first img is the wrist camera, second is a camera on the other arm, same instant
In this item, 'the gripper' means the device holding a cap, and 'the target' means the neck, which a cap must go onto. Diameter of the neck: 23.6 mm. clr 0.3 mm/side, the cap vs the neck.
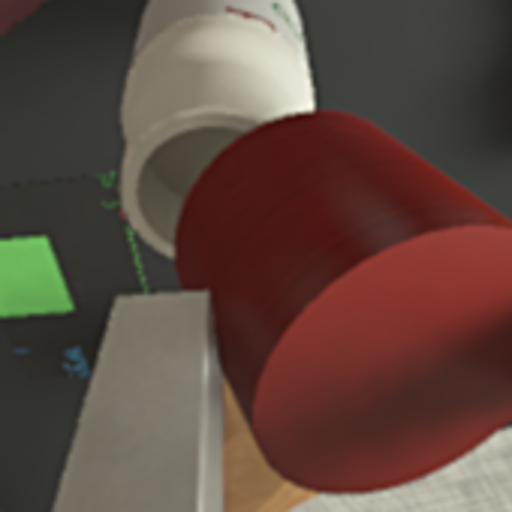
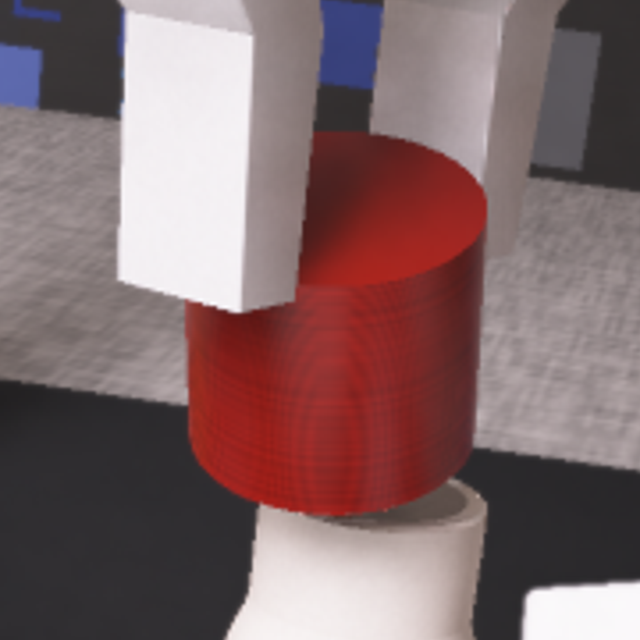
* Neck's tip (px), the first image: [213, 196]
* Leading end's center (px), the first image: [294, 232]
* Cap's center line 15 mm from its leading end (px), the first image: [355, 306]
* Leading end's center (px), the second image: [331, 430]
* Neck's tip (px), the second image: [375, 491]
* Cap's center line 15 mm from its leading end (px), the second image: [333, 302]
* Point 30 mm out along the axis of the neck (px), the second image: [412, 204]
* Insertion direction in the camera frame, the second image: [-0.10, 0.93, 0.36]
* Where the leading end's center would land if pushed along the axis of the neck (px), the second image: [322, 507]
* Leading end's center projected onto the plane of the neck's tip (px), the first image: [289, 191]
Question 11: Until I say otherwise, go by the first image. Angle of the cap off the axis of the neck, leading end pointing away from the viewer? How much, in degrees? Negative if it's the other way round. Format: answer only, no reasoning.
7
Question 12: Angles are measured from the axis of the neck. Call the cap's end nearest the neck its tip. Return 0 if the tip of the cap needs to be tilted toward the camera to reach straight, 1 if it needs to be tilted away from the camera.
0
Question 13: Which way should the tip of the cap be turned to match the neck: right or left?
Right
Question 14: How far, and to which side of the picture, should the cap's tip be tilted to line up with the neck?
19° to the right
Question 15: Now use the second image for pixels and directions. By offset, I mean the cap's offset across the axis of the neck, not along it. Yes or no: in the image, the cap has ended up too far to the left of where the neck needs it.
Yes
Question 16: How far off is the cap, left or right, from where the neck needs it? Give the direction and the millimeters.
5.1 mm left
